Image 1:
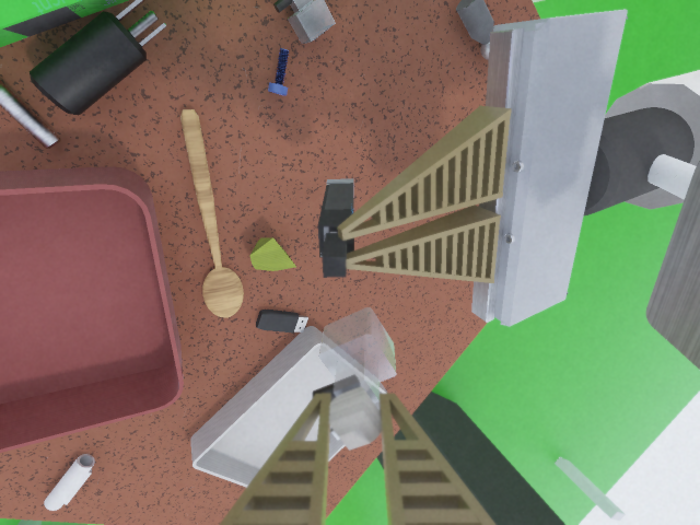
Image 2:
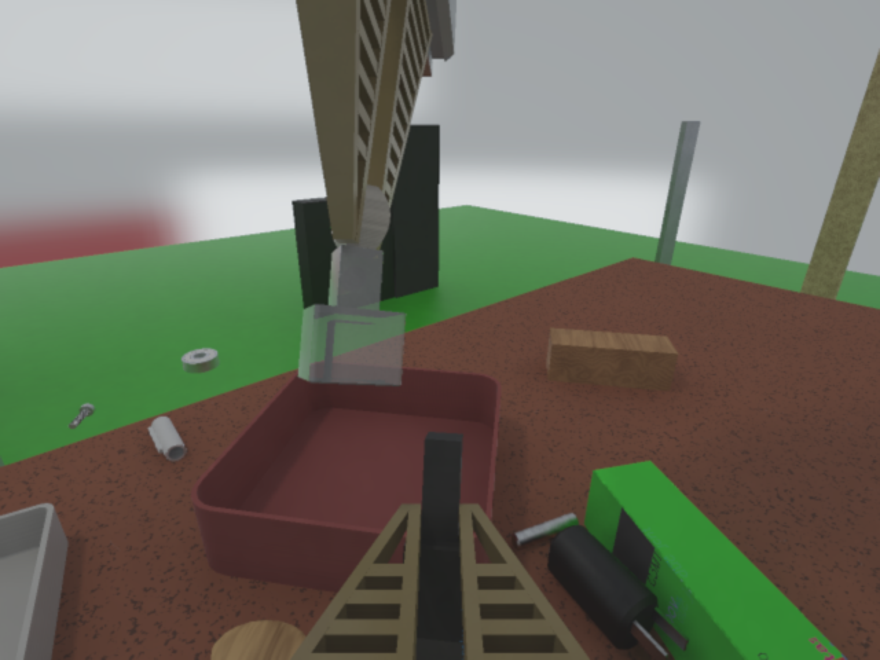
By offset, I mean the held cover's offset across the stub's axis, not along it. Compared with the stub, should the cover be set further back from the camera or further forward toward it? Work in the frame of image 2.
Further back
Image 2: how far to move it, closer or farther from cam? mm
farther, 4.9 mm
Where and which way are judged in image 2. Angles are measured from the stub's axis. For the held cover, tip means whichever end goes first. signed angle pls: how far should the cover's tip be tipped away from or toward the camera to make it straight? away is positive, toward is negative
+2.5°
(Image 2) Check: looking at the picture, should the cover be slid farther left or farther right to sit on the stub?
Farther right
